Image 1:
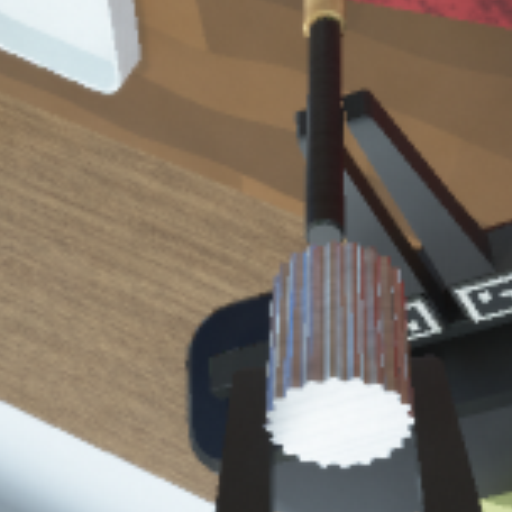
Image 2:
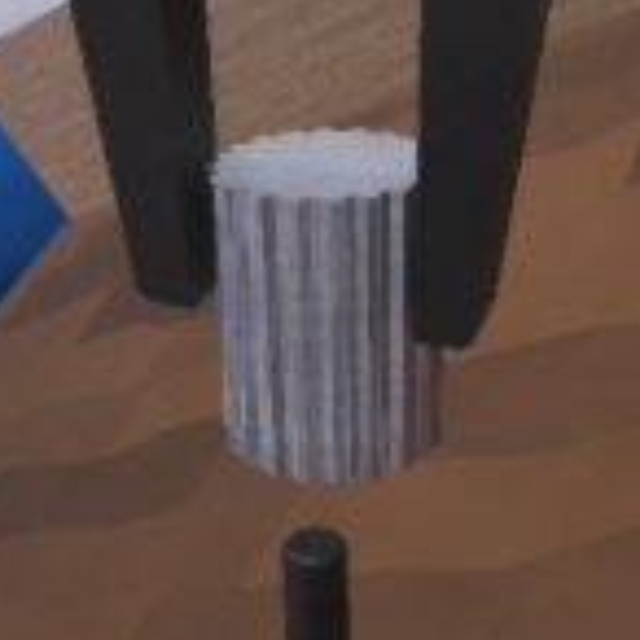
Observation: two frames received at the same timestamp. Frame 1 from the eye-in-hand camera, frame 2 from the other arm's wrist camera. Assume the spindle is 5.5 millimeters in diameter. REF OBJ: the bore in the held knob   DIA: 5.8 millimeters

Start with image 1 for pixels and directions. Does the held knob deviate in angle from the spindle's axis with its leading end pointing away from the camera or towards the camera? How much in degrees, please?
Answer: 0°

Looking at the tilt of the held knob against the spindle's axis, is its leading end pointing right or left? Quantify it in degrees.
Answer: 0°

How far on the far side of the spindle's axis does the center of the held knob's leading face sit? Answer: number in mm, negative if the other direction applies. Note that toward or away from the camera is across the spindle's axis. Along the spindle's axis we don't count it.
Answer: -0.8

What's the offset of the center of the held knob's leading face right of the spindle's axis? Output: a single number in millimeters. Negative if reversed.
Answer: 1.7

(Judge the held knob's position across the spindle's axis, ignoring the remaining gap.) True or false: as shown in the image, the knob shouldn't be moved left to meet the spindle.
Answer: False

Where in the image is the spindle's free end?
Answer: (324, 236)

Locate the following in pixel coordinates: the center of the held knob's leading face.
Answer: (338, 287)

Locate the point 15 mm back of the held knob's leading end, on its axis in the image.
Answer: (339, 383)

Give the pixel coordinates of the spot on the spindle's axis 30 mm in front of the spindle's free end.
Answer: (324, 425)

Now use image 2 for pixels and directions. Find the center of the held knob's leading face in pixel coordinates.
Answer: (335, 431)

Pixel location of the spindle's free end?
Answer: (314, 541)

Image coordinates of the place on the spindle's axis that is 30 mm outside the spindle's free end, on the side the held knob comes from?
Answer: (300, 171)

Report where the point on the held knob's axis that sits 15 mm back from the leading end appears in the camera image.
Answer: (330, 241)

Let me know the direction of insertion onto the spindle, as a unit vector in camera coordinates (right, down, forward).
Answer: [0.03, 0.83, 0.56]

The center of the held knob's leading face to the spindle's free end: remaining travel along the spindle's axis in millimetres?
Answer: 9.9 mm

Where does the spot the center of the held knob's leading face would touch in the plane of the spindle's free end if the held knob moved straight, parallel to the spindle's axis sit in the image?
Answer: (338, 540)

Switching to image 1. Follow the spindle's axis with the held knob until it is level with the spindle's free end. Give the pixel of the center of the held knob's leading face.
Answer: (337, 232)
